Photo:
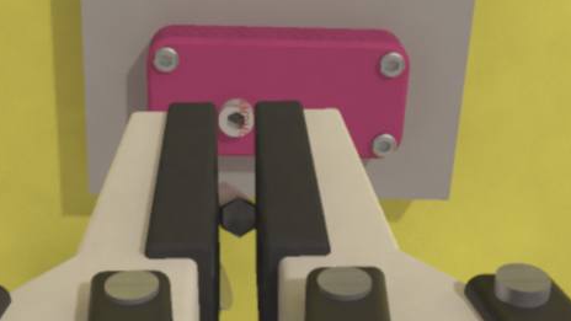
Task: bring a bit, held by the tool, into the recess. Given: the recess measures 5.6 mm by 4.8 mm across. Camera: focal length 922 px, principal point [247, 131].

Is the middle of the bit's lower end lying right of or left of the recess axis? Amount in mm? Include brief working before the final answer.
Tip at [224, 194], recess at [236, 120]
Gap along the axis ≈ 68.4 mm
Pushed straight in, it lands at [225, 76]
Its miss has a component of 10.1 px left
Scale that way ≈ 3.72 px/mm
Offset = 10.1 / 3.72 = 2.7 mm
Final answer: left, 2.7 mm
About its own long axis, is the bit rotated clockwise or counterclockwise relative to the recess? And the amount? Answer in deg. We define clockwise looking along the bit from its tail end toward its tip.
counterclockwise, 2°
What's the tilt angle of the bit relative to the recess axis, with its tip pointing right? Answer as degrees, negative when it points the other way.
-2
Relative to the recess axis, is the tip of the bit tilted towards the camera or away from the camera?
away
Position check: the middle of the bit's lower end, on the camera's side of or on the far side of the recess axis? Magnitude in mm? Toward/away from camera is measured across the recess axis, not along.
camera's side, 12.7 mm
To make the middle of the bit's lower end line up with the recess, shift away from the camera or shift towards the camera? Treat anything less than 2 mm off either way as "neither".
away
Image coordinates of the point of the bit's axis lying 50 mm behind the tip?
[234, 209]
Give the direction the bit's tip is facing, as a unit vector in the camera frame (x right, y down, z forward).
[-0.05, 0.03, 1.00]
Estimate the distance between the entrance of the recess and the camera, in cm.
25.1 cm
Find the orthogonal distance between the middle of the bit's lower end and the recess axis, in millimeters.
13.0 mm
